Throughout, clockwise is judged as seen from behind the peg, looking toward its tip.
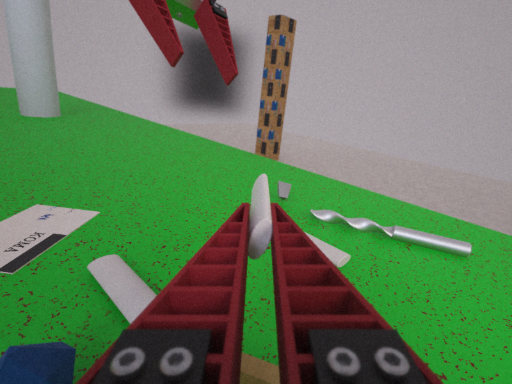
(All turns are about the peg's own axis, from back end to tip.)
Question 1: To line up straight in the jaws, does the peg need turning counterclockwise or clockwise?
Counterclockwise

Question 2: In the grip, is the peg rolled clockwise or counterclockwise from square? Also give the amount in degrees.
19° clockwise
